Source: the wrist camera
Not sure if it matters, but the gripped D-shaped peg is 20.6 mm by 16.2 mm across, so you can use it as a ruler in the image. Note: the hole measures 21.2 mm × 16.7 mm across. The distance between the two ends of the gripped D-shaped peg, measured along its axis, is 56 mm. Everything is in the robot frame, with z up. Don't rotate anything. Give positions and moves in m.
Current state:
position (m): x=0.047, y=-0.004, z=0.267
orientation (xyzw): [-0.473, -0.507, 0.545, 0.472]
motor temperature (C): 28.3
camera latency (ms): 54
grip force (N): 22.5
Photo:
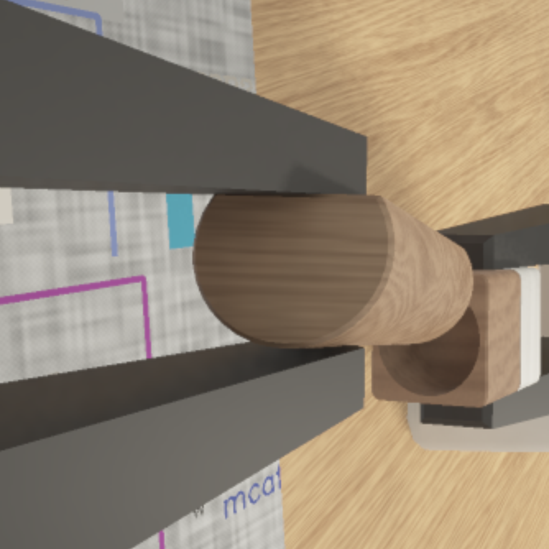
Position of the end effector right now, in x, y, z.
x=0.047, y=-0.004, z=0.267
